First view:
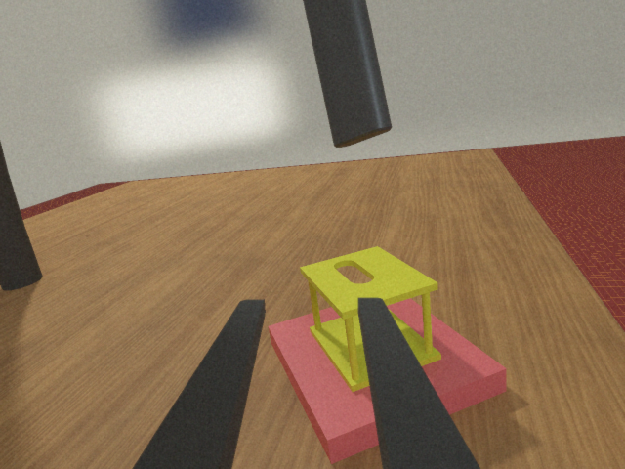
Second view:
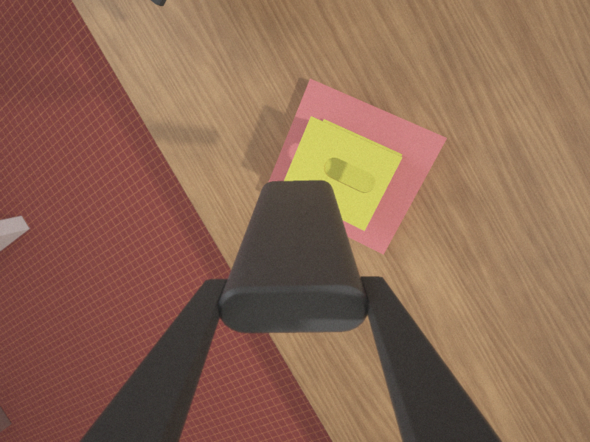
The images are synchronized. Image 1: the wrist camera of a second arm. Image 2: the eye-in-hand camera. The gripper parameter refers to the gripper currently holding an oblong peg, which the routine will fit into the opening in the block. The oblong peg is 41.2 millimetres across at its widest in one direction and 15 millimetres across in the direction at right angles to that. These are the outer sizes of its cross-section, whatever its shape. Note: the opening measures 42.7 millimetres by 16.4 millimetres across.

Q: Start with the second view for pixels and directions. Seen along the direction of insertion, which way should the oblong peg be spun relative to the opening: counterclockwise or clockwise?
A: It should be spun clockwise.

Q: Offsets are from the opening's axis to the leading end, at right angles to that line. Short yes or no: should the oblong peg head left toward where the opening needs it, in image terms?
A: No

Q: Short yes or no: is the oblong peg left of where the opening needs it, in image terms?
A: Yes

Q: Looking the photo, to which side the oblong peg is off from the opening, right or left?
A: Left

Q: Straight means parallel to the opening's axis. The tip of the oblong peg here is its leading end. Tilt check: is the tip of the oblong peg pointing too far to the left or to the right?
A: left

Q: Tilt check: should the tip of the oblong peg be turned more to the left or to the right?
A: right

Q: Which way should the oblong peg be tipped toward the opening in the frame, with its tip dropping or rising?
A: dropping

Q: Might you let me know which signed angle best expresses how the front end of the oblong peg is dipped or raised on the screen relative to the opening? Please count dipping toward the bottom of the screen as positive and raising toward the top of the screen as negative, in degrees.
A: -7°

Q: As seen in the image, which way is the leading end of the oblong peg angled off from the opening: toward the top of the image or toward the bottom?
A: top

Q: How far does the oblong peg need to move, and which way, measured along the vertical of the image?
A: 1.9 mm toward the top

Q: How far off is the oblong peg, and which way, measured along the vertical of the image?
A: 1.9 mm toward the bottom

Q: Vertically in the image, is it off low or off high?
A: Low
